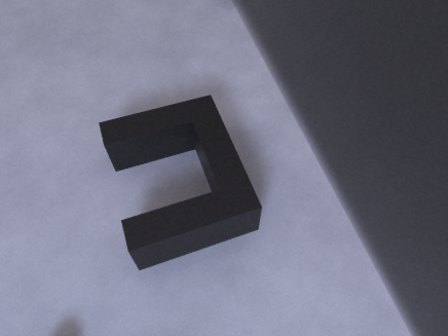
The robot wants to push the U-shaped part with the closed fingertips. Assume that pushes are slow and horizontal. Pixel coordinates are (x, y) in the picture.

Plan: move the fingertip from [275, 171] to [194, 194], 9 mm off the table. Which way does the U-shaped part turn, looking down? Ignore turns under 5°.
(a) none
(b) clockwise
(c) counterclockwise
b
